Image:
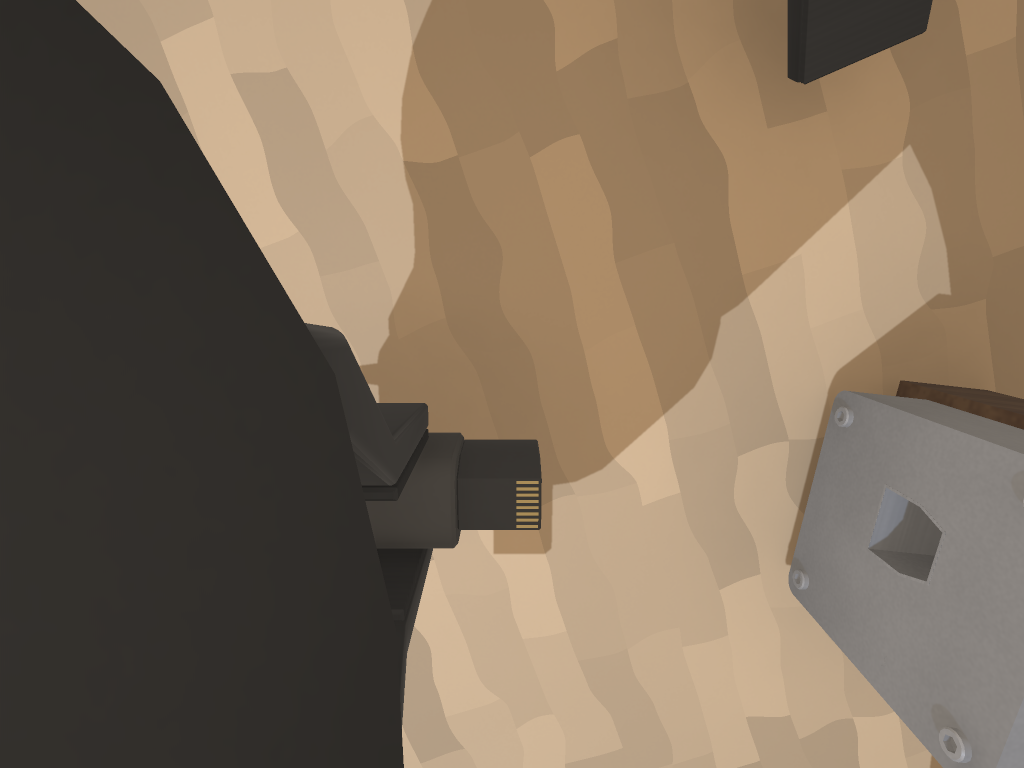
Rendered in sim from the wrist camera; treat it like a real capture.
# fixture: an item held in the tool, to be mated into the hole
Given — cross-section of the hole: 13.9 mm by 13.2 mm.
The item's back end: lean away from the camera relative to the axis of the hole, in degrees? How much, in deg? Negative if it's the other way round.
3
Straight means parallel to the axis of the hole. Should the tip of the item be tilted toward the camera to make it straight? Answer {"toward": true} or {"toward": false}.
{"toward": false}
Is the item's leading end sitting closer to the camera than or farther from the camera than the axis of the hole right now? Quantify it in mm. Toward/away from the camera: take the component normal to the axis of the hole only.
Closer, 3.9 mm
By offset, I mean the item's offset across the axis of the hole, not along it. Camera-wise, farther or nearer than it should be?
Nearer
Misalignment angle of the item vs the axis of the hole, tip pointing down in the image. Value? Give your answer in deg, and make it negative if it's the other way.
-6
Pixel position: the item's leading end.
[539, 487]
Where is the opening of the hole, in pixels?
[903, 536]
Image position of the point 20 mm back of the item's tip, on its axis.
[423, 487]
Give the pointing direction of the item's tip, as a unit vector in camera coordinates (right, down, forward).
[1.00, 0.00, 0.00]
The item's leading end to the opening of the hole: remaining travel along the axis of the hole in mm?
67.7 mm
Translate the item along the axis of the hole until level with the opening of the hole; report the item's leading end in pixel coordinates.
[921, 527]
